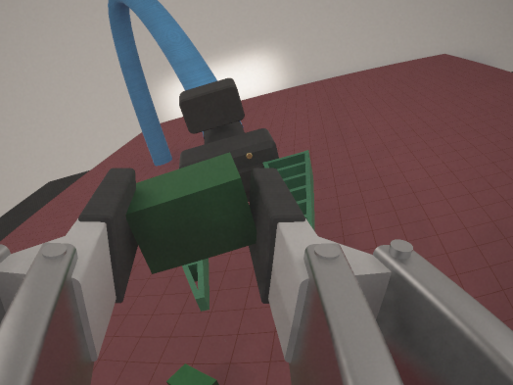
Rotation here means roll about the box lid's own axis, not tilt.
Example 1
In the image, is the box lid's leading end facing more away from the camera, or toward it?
away
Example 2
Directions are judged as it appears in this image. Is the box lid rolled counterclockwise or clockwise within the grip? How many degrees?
18.5 degrees counterclockwise
